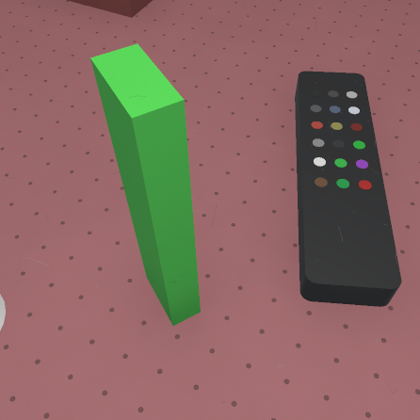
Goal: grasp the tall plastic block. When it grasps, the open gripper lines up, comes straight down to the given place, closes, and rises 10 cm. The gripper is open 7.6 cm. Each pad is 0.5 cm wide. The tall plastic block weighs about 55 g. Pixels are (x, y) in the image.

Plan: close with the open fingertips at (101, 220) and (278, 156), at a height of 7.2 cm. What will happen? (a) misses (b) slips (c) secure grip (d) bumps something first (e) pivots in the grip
c
